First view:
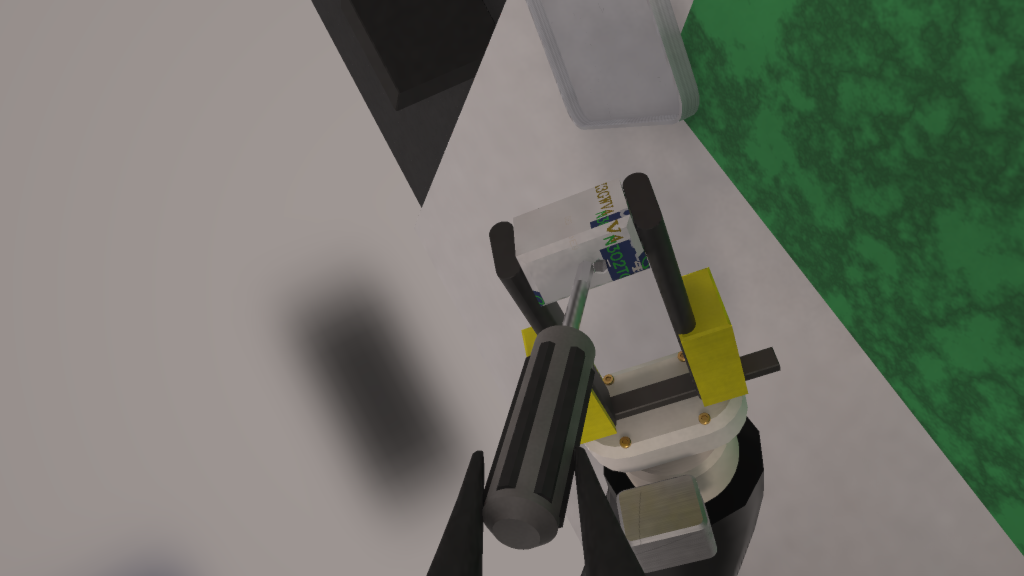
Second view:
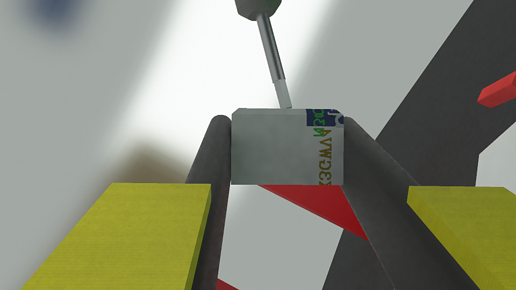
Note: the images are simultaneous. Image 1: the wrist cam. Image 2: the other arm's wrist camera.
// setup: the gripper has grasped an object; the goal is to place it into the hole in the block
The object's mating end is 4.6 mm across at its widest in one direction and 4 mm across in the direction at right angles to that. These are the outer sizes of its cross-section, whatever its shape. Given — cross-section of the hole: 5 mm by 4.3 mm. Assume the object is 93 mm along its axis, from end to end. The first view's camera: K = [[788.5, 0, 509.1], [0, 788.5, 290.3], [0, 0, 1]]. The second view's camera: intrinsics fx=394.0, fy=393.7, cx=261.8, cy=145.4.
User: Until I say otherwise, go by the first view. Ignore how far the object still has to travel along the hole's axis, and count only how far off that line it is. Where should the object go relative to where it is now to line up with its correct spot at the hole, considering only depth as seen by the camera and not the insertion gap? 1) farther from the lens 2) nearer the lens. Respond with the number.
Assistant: 1
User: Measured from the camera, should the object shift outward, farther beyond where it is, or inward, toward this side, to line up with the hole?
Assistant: Outward
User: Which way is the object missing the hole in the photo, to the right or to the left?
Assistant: It's missing it to the left.
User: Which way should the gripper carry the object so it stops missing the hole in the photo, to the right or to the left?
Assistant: It should carry it to the right.
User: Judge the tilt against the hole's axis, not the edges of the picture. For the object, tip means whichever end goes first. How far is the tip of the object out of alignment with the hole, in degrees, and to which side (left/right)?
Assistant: 15 degrees, right
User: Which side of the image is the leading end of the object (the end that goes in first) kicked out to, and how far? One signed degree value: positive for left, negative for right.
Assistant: -15°
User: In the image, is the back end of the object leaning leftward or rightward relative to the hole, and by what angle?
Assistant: Leftward, 15°
